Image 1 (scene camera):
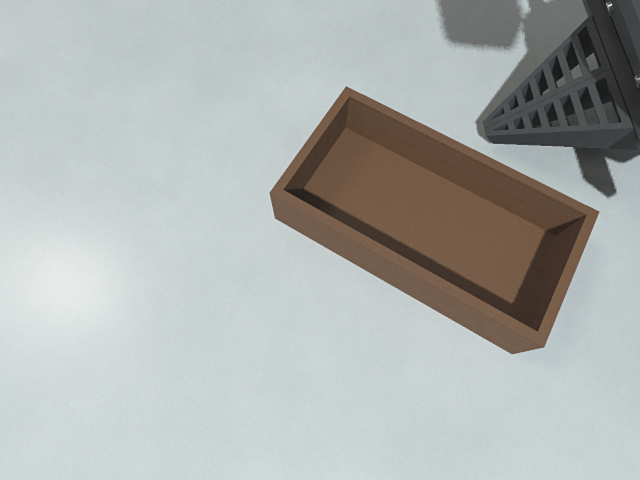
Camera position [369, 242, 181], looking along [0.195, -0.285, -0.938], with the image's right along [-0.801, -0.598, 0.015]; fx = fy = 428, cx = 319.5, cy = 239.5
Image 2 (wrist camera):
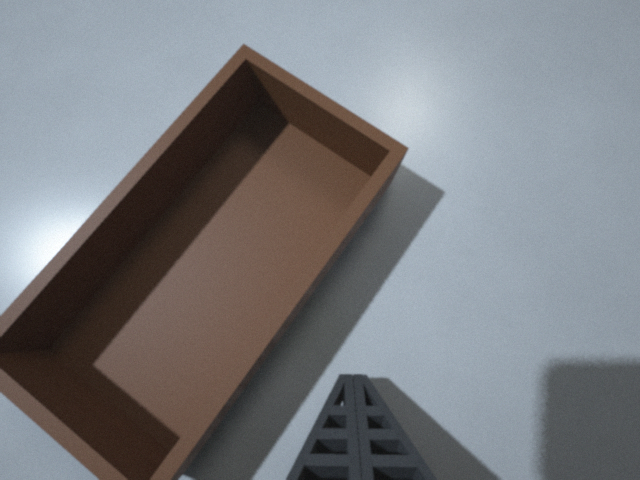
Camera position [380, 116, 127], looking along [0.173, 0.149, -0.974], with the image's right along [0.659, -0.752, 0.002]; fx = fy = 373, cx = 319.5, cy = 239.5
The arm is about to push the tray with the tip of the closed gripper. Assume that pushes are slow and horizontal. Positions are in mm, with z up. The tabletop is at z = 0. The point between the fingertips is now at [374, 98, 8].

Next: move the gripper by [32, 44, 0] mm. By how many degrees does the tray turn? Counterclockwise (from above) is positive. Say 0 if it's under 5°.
14

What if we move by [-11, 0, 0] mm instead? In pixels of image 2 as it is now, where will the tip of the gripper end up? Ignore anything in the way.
[328, 412]

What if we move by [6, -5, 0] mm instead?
[376, 377]

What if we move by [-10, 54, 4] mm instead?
[197, 286]

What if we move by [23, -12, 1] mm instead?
[429, 350]
